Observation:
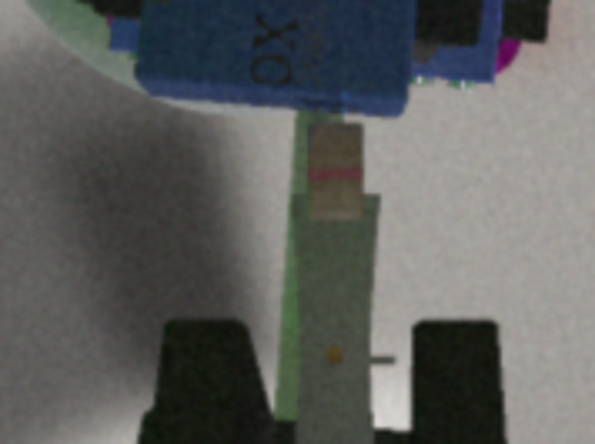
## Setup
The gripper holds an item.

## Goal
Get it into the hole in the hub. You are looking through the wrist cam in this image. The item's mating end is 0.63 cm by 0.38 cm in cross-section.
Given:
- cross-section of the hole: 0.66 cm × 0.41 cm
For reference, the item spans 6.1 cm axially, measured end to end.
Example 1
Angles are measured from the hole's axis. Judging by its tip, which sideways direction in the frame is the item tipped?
Left

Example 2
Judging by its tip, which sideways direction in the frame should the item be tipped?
Right

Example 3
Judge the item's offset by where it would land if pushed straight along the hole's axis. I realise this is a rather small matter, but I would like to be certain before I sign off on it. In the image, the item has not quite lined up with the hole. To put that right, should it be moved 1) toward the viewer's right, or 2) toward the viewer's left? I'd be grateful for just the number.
2

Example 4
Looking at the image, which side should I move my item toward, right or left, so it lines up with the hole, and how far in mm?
Left, 2 mm

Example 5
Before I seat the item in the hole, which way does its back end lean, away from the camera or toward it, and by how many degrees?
Toward the camera, by 7 degrees.

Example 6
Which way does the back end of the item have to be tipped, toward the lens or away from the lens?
Away from the lens

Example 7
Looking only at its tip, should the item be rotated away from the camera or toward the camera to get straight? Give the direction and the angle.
Toward the camera, 7°
